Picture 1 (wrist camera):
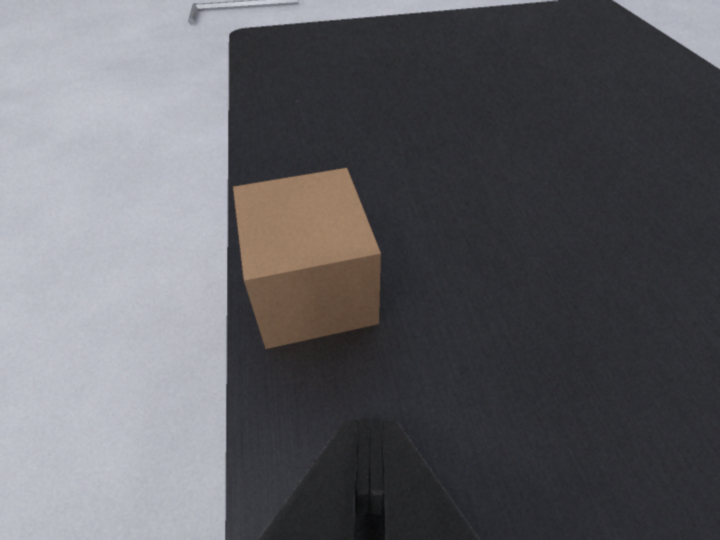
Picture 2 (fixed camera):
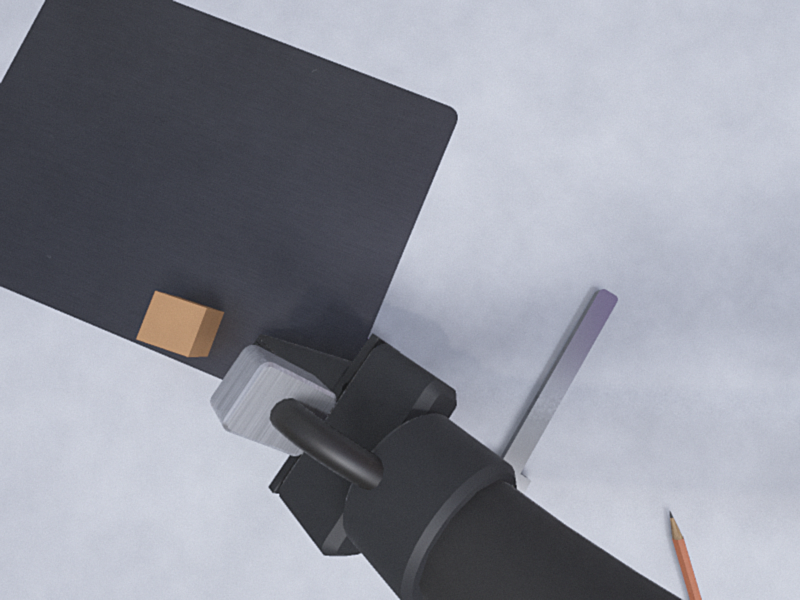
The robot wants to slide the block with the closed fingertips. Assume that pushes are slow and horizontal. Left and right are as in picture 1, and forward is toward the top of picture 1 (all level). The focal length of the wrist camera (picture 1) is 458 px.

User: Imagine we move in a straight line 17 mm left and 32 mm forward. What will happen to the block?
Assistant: It slides, and turns clockwise by about 10° (seen from above).
